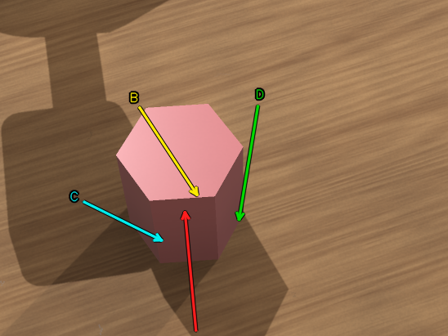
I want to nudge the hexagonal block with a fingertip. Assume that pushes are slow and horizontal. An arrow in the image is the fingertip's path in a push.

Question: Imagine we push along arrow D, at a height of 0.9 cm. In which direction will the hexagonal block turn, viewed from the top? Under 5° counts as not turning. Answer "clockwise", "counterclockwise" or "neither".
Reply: clockwise

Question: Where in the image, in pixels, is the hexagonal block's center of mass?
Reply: [183, 186]

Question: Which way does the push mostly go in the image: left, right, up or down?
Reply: down
